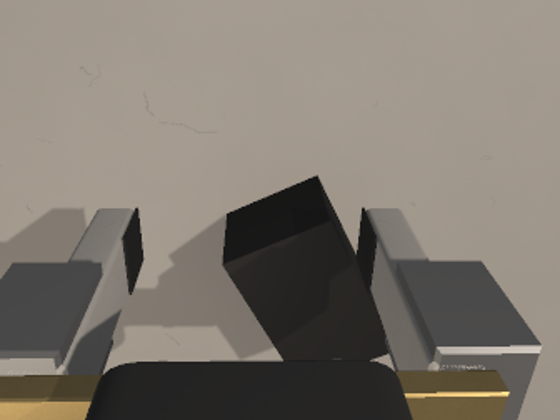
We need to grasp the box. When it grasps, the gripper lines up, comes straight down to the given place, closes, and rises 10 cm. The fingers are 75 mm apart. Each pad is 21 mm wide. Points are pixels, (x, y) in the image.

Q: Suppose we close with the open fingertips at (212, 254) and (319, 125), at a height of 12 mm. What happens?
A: It slips out as the fingers close.
